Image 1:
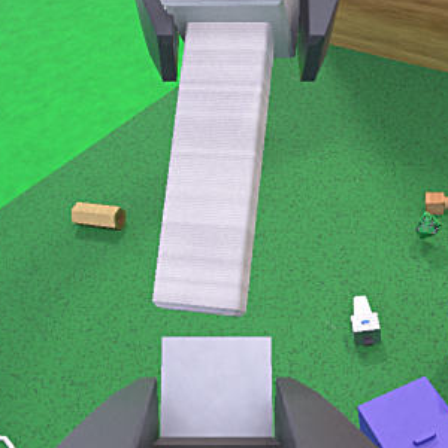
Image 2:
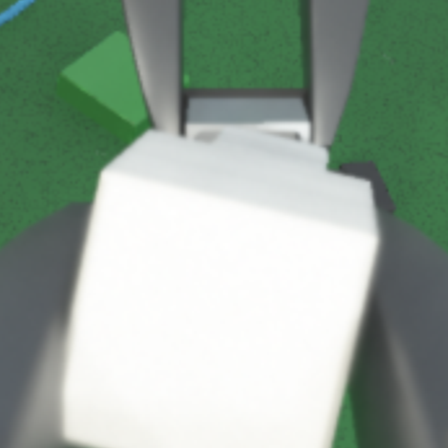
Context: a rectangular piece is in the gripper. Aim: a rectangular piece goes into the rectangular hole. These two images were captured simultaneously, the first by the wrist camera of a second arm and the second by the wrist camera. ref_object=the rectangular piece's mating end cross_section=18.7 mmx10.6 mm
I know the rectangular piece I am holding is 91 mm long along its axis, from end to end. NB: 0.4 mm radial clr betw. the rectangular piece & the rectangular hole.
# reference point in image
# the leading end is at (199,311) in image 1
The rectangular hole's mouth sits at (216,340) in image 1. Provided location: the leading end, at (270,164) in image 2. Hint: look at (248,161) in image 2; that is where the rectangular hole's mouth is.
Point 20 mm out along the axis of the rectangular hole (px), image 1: (216,250)
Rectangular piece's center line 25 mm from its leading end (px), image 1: (212,198)
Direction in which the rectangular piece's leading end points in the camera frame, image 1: [-0.11, 0.99, -0.12]
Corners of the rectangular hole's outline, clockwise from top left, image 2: (193,130), (302,130), (302,191), (194,192)
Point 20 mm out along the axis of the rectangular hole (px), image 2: (251,196)
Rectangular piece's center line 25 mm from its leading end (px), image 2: (259,194)
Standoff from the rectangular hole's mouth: 6 mm
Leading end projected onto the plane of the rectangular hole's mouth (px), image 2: (268,154)
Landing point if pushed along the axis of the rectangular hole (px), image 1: (199,340)
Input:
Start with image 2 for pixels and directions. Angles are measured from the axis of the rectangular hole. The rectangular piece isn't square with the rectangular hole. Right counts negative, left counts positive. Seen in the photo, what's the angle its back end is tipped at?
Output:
6°
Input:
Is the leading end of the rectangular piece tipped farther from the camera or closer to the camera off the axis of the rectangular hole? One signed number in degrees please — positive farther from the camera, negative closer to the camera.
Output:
7
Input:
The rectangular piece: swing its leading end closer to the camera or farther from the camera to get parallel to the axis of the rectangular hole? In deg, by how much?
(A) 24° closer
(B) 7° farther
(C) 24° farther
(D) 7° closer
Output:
D
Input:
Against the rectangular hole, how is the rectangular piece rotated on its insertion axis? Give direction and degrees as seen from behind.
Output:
Clockwise 12°
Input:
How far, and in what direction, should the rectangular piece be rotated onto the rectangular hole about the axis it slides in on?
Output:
12 degrees counterclockwise
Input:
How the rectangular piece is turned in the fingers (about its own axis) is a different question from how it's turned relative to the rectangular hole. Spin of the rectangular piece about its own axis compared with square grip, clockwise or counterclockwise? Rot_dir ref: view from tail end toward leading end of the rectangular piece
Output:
Clockwise
